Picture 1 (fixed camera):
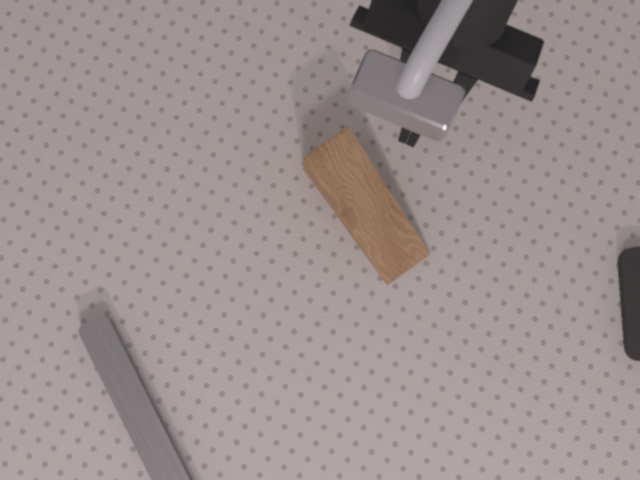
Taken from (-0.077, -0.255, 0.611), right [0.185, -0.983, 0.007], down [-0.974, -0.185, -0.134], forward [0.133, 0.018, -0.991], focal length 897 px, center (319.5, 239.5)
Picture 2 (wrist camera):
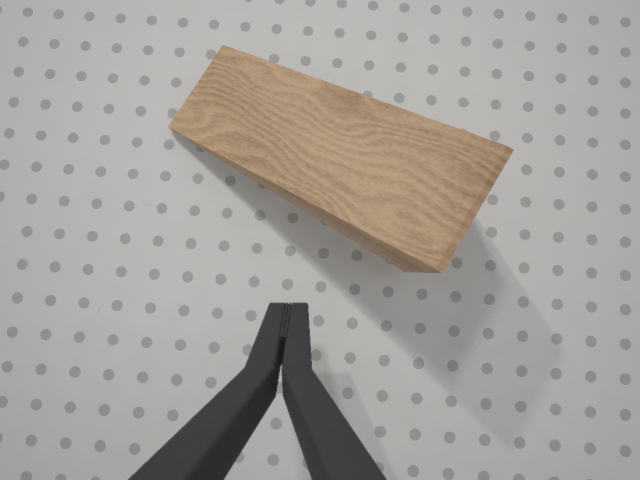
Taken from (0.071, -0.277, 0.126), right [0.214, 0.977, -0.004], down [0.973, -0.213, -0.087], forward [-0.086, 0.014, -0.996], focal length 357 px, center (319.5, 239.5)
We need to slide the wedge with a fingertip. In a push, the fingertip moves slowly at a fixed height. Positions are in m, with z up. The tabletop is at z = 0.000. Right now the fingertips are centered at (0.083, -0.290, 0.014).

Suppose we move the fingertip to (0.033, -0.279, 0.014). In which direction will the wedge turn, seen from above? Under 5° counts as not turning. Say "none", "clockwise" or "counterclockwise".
clockwise

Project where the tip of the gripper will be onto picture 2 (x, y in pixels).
(288, 157)

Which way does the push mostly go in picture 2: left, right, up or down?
up
